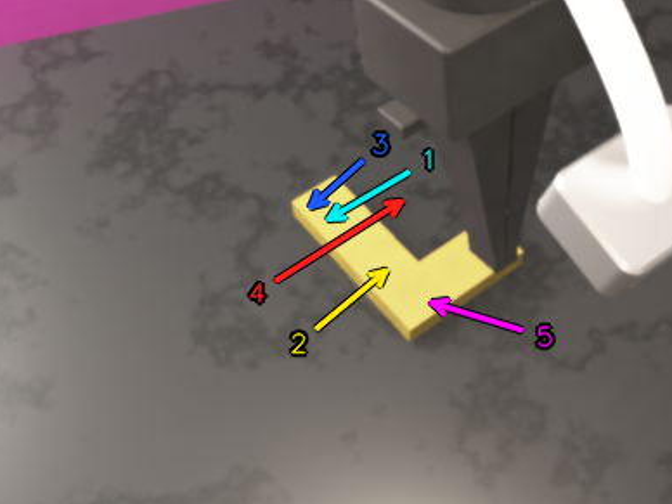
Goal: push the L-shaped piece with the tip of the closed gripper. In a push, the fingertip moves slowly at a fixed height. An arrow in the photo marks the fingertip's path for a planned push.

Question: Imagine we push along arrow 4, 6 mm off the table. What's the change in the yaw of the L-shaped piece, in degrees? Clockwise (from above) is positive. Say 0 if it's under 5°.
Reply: 45
